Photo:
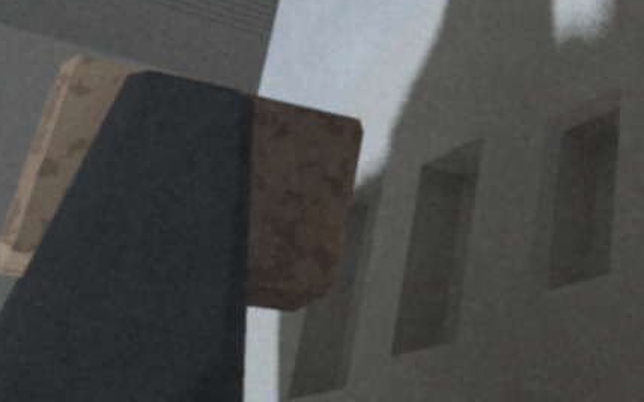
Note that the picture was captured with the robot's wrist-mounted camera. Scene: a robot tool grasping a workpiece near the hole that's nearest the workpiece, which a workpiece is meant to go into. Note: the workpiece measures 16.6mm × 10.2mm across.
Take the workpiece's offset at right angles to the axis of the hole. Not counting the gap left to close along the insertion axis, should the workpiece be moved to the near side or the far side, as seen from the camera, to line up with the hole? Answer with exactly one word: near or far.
far

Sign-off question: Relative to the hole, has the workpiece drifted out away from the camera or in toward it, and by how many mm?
In toward the camera, 1.6 mm

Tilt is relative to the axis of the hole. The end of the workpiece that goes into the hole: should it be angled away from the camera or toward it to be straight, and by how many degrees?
Away from the camera, 5°

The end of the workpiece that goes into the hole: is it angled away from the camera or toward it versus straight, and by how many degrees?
Toward the camera, 5°

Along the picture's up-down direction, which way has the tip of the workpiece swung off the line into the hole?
Upward

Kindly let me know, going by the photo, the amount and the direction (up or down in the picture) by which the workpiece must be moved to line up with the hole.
Up, 7.9 mm

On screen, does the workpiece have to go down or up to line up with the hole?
Up
